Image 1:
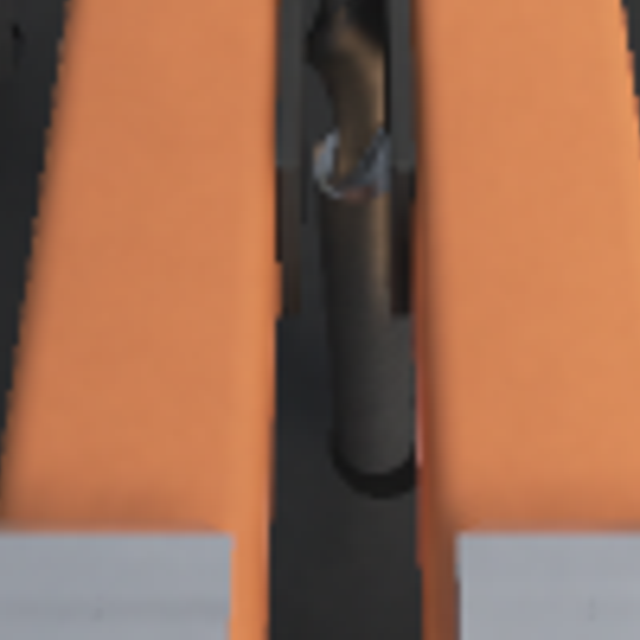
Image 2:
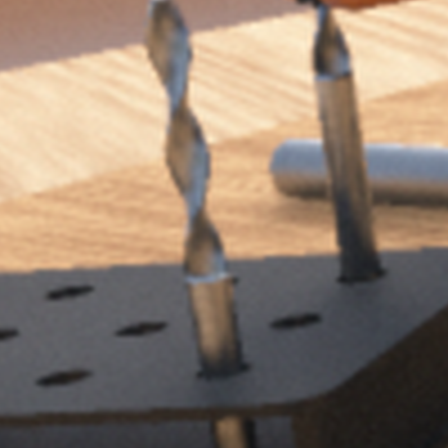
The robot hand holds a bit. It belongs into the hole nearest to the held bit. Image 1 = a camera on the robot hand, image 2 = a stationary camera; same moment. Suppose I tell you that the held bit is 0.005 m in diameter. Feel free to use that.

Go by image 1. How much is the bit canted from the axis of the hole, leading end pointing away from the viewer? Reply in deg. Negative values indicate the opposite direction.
0
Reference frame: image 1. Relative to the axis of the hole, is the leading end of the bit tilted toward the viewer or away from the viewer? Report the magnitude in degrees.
0 degrees
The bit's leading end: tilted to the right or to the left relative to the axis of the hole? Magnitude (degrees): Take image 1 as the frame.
right, 3 degrees
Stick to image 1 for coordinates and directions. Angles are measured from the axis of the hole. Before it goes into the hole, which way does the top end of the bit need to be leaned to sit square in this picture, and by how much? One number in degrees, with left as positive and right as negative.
-3°
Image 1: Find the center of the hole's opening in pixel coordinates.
x=382, y=443
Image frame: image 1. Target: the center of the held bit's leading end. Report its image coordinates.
x=375, y=437
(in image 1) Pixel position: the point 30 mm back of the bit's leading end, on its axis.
x=352, y=102
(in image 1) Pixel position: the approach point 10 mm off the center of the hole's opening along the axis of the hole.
x=383, y=340
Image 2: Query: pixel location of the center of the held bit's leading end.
x=361, y=275
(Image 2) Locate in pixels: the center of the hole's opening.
x=362, y=276
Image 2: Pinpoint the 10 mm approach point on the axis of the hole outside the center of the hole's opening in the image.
x=350, y=197
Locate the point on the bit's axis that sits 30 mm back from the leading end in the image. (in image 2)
x=327, y=36
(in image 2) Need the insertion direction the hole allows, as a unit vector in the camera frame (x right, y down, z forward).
[0.15, 0.95, 0.27]
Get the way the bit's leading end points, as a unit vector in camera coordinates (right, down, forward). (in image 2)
[0.13, 0.94, 0.31]
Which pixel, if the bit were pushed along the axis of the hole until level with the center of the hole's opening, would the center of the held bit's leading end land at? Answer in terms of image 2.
x=362, y=277
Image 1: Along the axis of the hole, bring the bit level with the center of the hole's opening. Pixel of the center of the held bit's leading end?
x=375, y=439
